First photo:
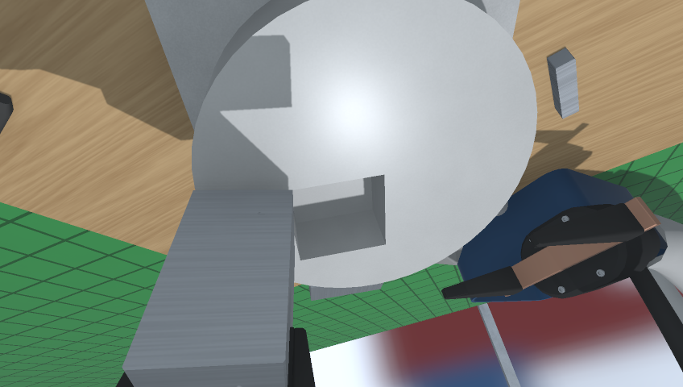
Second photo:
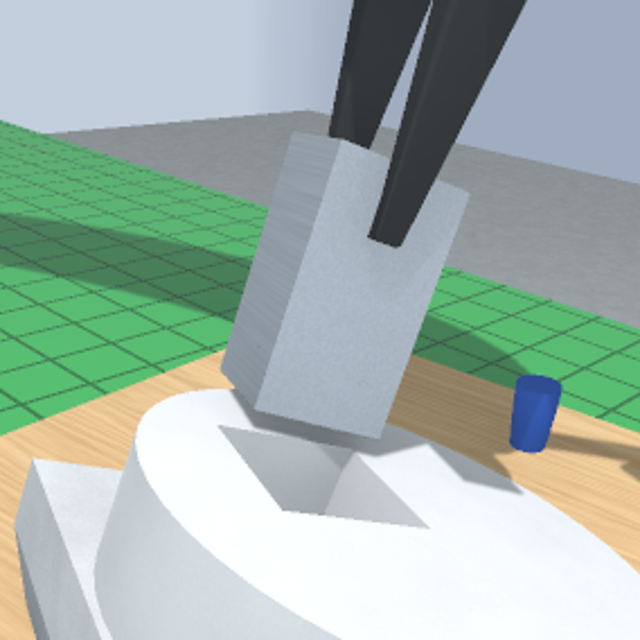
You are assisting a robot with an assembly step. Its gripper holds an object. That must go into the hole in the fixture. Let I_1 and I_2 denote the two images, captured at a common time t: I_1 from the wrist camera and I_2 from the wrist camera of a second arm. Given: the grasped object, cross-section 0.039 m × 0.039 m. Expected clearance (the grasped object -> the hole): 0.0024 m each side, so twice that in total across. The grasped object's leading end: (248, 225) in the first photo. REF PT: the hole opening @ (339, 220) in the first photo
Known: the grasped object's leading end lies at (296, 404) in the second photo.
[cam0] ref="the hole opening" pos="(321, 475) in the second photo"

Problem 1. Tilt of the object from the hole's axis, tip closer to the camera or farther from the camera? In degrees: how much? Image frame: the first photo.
0°
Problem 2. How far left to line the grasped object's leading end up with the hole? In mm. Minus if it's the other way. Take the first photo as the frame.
-40.5
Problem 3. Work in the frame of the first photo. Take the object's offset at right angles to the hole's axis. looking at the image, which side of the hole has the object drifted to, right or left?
left
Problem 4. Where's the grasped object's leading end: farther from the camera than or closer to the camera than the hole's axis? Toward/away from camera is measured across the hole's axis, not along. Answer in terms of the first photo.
Closer
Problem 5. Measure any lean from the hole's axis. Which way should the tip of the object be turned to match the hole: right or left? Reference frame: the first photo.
Left
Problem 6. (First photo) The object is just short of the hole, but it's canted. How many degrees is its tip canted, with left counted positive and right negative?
-5°
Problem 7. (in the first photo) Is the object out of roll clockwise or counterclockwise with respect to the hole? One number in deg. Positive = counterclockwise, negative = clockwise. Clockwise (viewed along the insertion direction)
-8
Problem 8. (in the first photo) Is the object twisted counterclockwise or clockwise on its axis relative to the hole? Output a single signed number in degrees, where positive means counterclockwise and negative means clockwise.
-8
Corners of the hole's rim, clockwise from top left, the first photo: (284, 191), (384, 174), (385, 244), (300, 260)
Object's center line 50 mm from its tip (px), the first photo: (229, 330)
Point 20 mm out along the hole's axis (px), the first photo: (347, 251)
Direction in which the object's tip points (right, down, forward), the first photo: [-0.08, -0.61, 0.79]
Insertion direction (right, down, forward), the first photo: [-0.17, -0.60, 0.78]
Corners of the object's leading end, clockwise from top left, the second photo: (221, 371), (330, 399), (376, 440), (254, 411)
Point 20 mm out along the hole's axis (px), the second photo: (350, 406)
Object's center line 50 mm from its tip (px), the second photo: (352, 238)
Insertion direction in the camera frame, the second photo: [-0.36, 0.86, 0.35]
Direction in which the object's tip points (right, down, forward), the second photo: [-0.33, 0.90, 0.28]
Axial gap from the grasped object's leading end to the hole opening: 3.6 mm
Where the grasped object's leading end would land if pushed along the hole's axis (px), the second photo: (292, 415)
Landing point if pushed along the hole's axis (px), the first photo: (248, 219)
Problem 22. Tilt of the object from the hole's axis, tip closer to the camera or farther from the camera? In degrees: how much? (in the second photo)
Closer, 4°
